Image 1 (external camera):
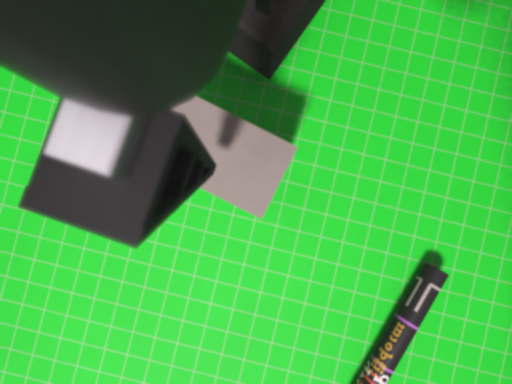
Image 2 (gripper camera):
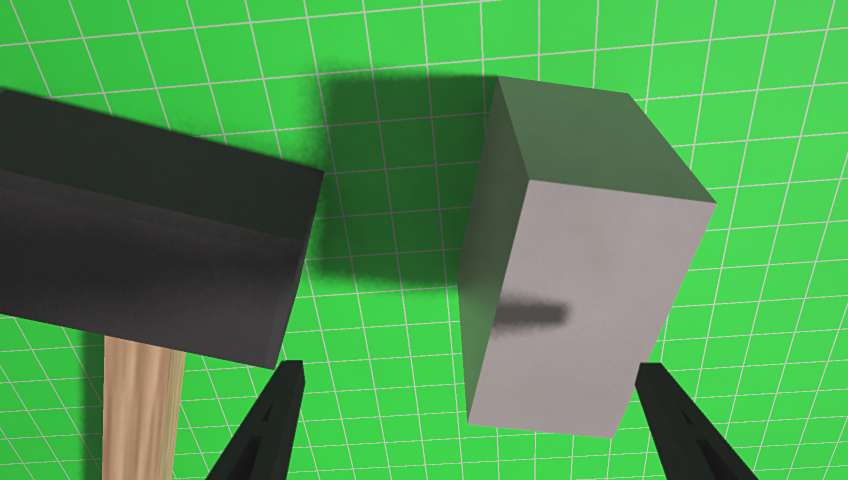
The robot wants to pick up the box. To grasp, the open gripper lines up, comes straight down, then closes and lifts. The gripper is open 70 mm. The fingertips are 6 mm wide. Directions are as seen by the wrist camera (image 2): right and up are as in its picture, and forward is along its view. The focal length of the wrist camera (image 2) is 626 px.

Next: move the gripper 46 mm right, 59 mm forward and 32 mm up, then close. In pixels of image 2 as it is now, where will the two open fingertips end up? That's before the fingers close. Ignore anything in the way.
[492, 225] and [721, 226]

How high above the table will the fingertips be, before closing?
21 mm

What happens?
A finger hits the box on the way in.

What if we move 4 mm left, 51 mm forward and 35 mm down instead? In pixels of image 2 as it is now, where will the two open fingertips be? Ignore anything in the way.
[322, 454] and [562, 456]

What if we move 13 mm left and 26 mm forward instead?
[271, 349] and [549, 351]

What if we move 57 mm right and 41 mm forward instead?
[540, 340] and [794, 341]
